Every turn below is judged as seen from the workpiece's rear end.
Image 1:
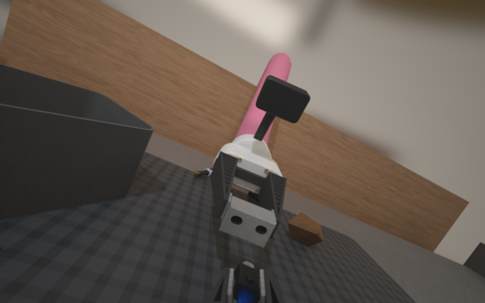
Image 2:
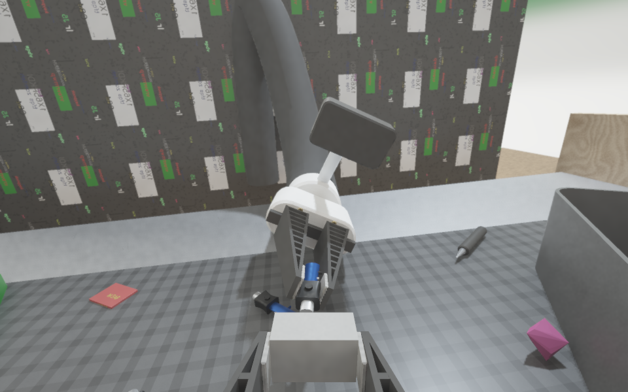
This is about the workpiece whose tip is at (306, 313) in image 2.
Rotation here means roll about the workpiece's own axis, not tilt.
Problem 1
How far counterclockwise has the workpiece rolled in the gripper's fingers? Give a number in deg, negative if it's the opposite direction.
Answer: -23
